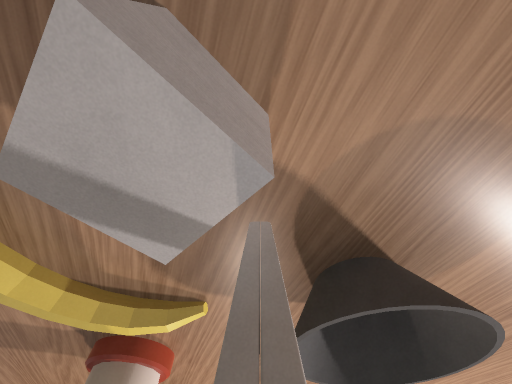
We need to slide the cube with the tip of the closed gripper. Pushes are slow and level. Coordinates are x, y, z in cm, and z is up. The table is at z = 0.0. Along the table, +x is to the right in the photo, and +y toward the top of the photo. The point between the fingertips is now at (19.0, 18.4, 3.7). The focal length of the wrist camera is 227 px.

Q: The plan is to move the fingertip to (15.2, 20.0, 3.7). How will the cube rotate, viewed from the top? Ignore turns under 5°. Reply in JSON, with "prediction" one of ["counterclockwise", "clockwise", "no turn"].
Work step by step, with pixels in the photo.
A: The push goes from (260, 228) to (158, 196).
In the photo, it goes mostly left.
The center of mass is at (166, 137). Projected to the push's height, it's at (155, 150).
The push's line passes below the center of mass.
Pushing left, below the center of mass, turns it clockwise.
Answer: {"prediction": "clockwise"}

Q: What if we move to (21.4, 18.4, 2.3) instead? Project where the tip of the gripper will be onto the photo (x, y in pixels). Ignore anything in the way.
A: (313, 207)

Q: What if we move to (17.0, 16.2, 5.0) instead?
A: (212, 287)

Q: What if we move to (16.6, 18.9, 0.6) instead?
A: (213, 176)

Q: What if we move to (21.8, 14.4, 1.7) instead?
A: (307, 253)

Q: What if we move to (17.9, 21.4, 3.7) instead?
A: (229, 162)
